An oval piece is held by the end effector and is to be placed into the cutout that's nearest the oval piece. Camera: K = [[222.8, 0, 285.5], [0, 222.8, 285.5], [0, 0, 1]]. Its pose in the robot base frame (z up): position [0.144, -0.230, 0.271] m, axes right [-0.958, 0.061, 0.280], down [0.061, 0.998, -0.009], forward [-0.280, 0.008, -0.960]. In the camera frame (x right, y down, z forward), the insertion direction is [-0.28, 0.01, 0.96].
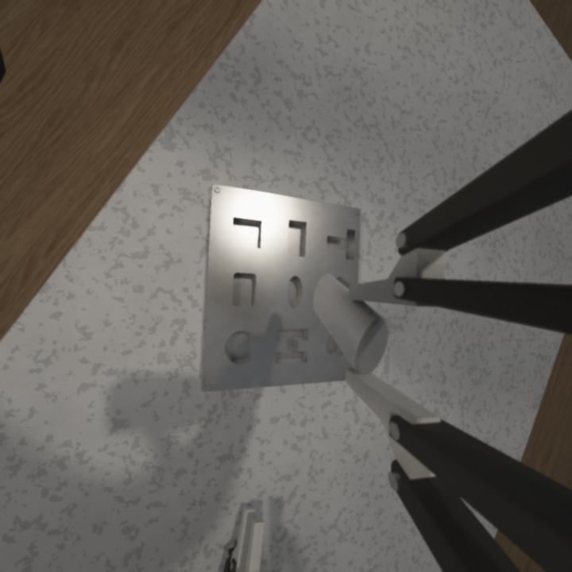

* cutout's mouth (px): (294, 291)
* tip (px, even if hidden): (323, 294)
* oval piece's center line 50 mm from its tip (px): (360, 336)
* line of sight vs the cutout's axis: 19°
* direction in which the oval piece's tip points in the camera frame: [-0.20, -0.36, 0.91]

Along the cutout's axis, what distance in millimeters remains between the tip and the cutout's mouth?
Unclear from this far: roughly 67 to 92 mm. A closer look would help.
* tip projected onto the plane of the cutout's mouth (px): (287, 292)
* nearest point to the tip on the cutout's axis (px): (333, 294)

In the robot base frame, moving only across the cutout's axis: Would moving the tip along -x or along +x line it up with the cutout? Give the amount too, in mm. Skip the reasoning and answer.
-x, 7.8 mm

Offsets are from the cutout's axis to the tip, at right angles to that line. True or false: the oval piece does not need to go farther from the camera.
False

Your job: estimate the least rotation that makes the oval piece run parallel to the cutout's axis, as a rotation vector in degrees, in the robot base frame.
[21, -5, 0]

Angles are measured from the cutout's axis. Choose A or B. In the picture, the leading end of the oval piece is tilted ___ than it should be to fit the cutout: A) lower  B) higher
B

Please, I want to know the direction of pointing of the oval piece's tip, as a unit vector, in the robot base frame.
[-0.08, -0.37, -0.93]
